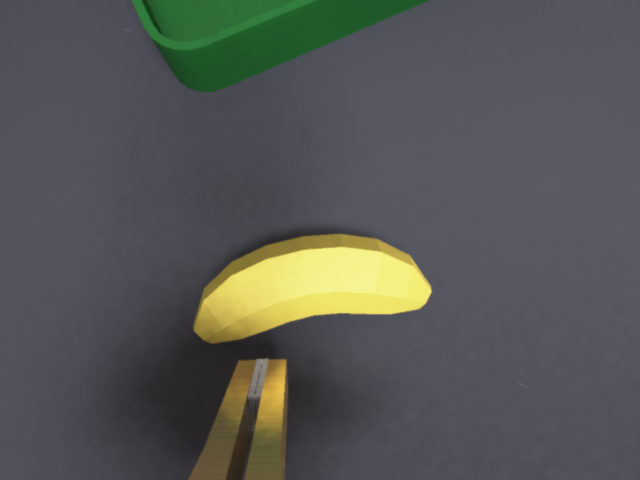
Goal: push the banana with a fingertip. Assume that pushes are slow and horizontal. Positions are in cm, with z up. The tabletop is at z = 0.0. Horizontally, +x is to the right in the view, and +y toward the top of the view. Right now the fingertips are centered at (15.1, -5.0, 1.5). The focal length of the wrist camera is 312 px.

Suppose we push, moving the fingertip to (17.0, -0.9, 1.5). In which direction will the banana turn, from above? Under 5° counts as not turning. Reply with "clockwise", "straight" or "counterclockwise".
clockwise

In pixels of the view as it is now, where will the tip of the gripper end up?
(316, 265)
